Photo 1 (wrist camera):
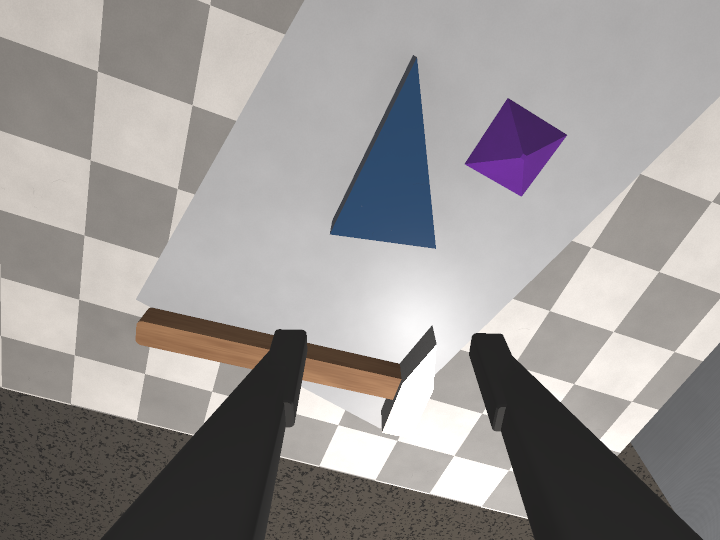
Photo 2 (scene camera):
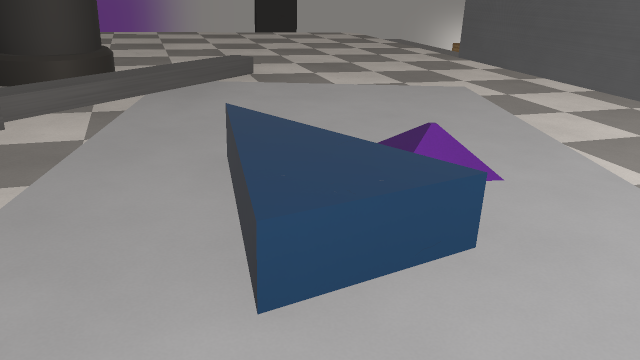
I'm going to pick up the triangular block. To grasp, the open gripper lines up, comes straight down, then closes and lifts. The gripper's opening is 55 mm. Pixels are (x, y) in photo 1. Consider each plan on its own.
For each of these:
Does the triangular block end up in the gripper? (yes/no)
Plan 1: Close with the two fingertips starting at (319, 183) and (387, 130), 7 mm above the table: no
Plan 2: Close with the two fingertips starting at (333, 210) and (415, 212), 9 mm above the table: no
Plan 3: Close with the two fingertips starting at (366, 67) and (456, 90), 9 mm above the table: yes
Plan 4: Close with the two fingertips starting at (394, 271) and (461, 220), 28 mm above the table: no
